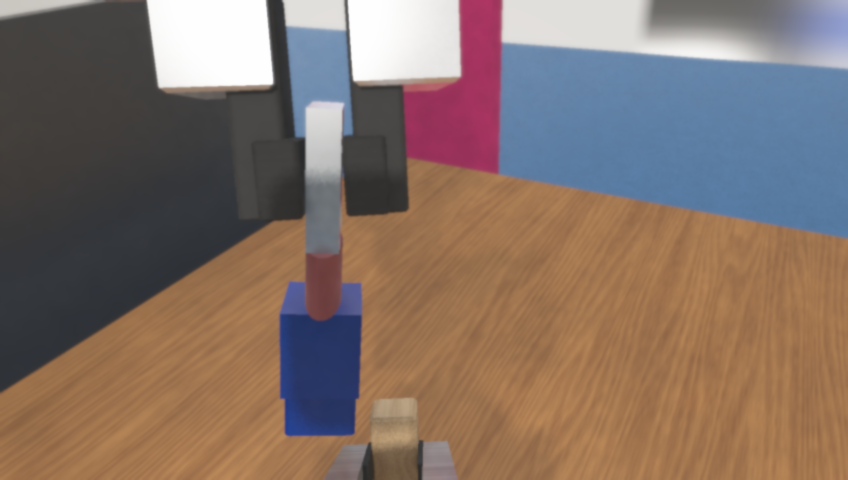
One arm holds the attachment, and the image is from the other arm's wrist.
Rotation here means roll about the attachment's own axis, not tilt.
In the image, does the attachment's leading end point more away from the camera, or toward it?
Away

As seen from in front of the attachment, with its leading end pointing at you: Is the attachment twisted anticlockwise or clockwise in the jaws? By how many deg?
0.3° anticlockwise

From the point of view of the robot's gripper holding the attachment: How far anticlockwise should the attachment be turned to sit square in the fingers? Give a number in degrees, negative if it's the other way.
0.3
